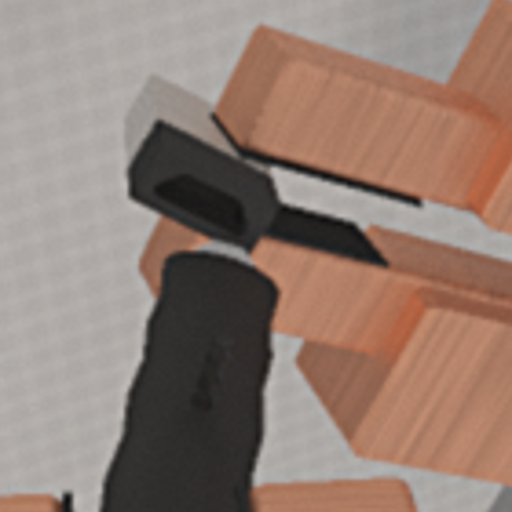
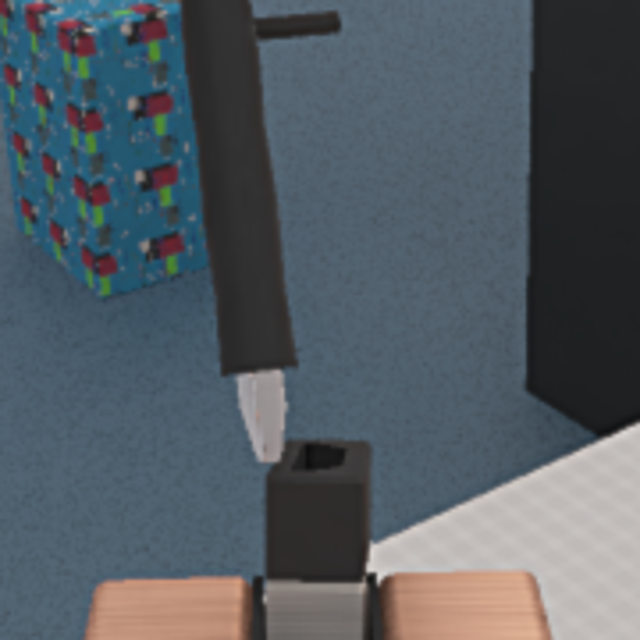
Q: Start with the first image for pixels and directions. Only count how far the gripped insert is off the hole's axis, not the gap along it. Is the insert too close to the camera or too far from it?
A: Too far
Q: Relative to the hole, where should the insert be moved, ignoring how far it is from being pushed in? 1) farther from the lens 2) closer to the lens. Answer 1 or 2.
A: 2
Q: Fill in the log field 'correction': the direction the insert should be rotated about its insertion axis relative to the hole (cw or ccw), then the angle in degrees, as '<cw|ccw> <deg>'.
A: cw 14
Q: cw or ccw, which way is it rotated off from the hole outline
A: ccw
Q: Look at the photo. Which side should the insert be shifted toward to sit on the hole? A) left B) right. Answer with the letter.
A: A
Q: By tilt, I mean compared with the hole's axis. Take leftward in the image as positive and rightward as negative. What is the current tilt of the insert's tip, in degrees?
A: -11°
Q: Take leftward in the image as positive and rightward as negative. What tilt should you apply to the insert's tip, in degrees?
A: 11°
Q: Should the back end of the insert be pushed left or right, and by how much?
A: Right, 11°
